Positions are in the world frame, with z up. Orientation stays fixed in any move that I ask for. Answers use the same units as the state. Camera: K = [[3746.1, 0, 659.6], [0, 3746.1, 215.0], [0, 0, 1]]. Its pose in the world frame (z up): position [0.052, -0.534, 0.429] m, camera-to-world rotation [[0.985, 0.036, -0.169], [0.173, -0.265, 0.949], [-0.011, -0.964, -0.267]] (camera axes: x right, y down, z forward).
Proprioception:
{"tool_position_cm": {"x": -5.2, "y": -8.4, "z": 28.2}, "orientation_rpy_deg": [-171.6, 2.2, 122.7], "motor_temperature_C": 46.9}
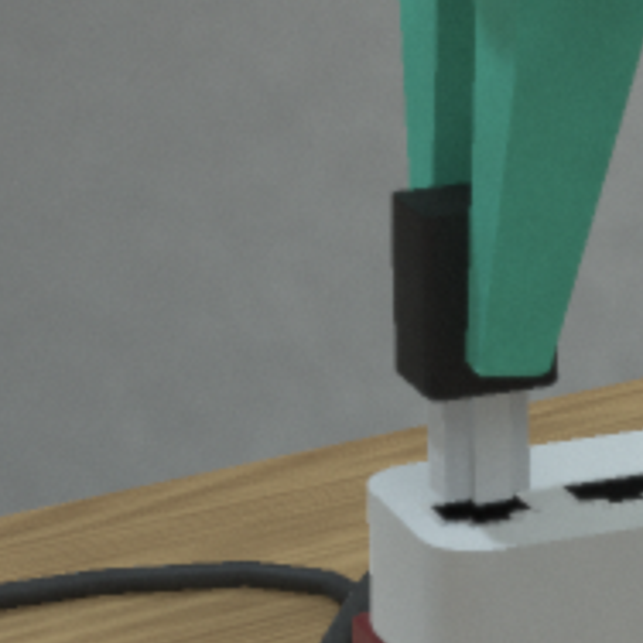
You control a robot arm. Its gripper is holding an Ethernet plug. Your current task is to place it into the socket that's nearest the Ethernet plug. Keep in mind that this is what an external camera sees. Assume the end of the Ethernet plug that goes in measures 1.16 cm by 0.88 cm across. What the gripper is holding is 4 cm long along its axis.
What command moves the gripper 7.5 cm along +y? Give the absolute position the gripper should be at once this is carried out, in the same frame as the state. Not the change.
{"x": -5.2, "y": -0.9, "z": 28.2}
